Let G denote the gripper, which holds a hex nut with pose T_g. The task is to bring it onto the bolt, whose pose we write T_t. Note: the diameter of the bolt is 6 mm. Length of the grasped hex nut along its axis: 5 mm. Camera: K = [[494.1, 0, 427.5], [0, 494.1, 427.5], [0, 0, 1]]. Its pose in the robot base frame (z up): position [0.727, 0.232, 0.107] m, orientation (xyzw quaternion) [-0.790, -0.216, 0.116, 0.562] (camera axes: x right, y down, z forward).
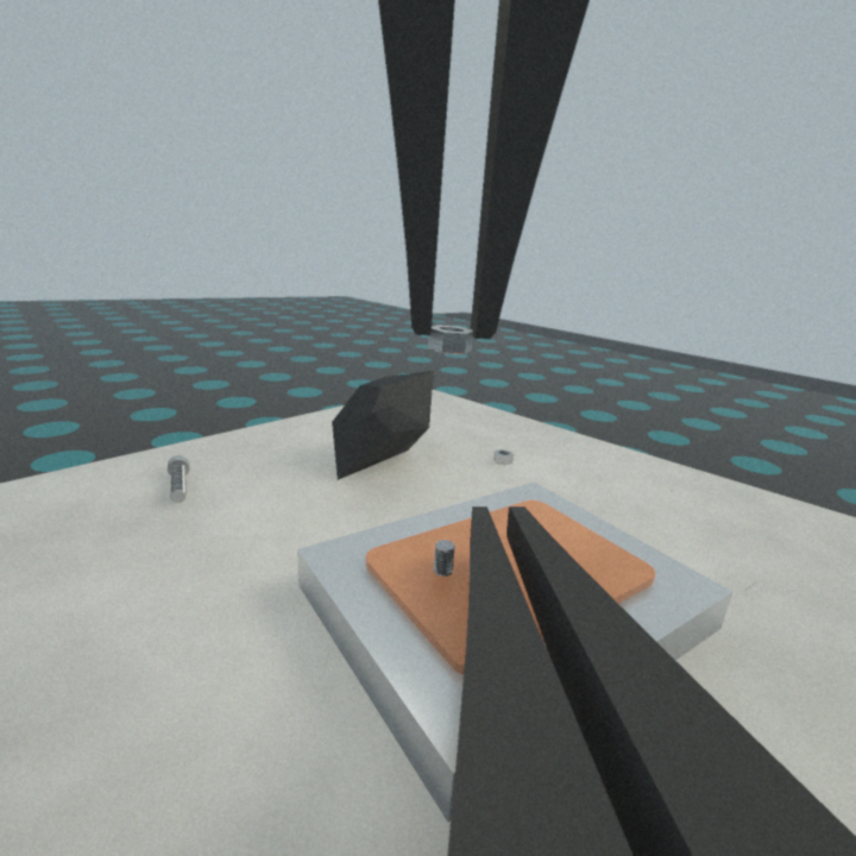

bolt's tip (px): [445, 545]
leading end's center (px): [449, 349]
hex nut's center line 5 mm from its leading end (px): [451, 329]
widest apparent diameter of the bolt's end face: 20 px
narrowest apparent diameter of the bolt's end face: 11 px
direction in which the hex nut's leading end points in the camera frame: [-0.09, 0.93, 0.35]
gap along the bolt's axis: 58.1 mm
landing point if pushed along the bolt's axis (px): [434, 550]
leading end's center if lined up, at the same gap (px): [461, 348]

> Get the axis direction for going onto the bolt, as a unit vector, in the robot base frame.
[0.00, 0.00, -1.00]

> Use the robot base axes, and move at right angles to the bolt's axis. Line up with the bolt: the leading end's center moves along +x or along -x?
+x

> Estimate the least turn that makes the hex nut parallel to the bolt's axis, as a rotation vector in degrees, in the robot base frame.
[0, -2, 0]

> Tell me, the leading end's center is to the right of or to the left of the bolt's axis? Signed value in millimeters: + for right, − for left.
-2.9

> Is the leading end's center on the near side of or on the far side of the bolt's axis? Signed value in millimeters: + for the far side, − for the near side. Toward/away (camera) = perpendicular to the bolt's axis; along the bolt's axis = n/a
-3.3

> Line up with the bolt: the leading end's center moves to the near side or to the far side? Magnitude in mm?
far side, 3.3 mm
